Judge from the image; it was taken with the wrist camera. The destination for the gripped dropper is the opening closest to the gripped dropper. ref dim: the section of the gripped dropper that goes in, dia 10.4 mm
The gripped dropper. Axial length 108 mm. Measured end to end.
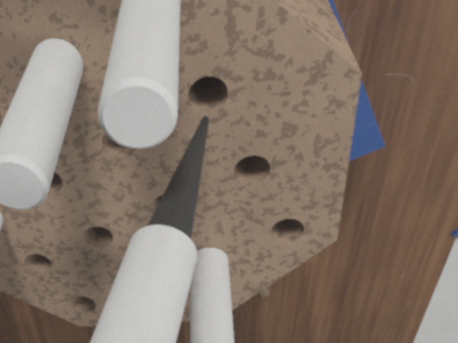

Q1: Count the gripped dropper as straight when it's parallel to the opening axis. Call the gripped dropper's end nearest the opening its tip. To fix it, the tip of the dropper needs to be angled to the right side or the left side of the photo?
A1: It needs to be angled to the left side.

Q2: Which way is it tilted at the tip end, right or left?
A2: right

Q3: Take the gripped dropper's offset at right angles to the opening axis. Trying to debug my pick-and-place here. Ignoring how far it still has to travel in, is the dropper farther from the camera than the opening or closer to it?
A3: Farther

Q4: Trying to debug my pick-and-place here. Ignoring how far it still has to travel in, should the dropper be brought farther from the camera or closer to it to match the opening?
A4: Closer

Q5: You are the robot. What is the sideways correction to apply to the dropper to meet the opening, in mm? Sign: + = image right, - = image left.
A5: +1 mm

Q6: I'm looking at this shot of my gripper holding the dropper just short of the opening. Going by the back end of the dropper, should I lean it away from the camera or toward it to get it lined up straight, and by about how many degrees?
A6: Away from the camera, 4°

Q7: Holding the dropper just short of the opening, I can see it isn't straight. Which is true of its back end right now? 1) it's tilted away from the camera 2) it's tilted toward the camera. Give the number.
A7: 2
